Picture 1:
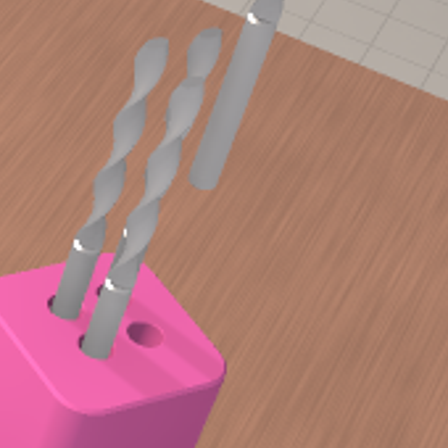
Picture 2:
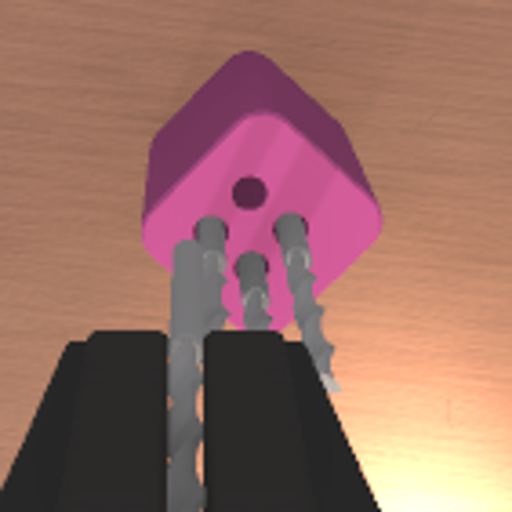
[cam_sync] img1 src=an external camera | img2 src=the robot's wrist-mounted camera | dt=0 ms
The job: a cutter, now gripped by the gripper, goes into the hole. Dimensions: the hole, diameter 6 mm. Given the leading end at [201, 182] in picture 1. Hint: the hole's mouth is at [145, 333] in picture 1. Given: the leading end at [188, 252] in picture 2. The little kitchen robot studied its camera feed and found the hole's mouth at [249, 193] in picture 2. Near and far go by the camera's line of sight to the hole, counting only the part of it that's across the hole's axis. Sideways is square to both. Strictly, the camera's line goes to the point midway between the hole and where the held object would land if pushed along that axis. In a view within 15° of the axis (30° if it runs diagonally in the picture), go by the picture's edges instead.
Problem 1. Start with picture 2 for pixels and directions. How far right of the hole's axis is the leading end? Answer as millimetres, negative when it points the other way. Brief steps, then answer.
Leading end at [188, 252], hole at [249, 193]
Gap along the axis ≈ 24.3 mm
Pushed straight in, it lands at [188, 196]
Its miss has a component of 61.2 px left
Scale that way ≈ 5.92 px/mm
Offset = 61.2 / 5.92 = 10.3 mm
Final answer: -10.3
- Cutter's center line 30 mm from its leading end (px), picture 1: [260, 24]
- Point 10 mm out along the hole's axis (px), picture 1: [163, 288]
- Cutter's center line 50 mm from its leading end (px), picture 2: [186, 436]
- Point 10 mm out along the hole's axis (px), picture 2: [252, 214]
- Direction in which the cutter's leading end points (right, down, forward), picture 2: [0.01, -0.30, 0.95]
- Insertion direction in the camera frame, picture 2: [0.00, -0.30, 0.95]
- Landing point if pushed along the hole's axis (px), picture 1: [158, 295]

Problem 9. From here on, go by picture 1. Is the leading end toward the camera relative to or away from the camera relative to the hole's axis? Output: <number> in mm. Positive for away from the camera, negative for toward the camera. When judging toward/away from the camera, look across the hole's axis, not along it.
+10.3
